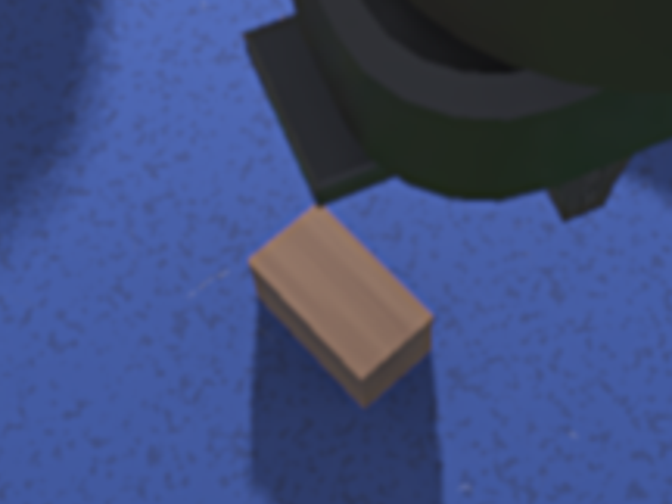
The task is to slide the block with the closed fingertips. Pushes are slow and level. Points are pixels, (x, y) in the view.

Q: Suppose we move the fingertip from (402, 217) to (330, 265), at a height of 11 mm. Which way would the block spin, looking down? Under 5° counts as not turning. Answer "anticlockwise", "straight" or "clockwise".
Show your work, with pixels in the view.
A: In the view, it goes mostly left.
The center of mass is at (341, 305).
The push's line passes above the center of mass.
Pushing left, above the center of mass, turns it counterclockwise.
Answer: anticlockwise
